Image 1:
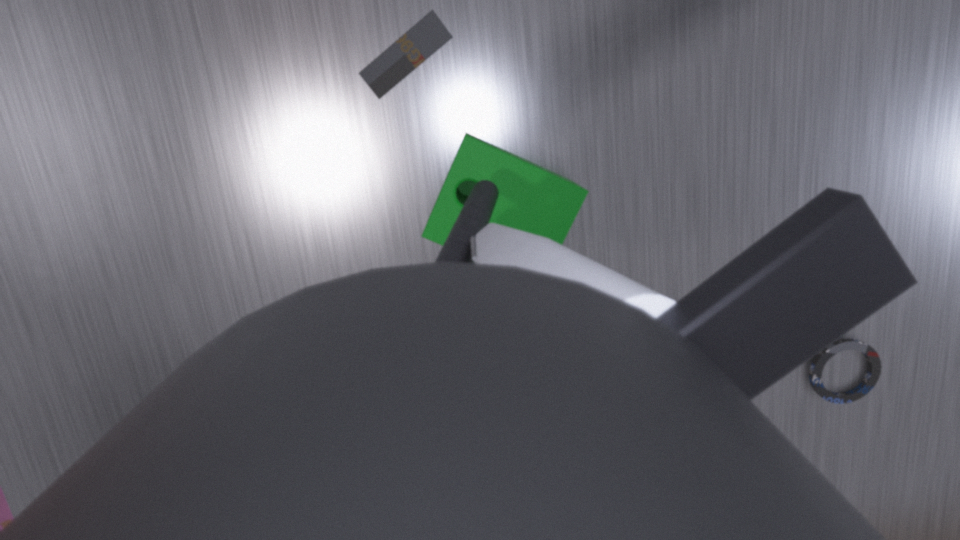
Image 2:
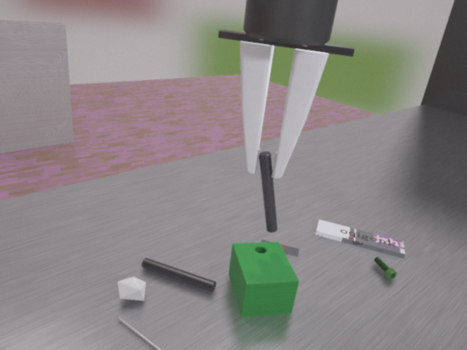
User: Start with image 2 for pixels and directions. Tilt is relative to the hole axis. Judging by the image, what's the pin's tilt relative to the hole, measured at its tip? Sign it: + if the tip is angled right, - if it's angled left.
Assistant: 13°
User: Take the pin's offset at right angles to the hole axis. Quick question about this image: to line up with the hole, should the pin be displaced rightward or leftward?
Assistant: It should be displaced leftward.
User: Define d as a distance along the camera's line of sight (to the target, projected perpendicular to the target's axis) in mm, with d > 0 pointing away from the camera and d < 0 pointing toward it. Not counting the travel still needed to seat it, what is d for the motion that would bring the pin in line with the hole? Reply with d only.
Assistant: 2.0
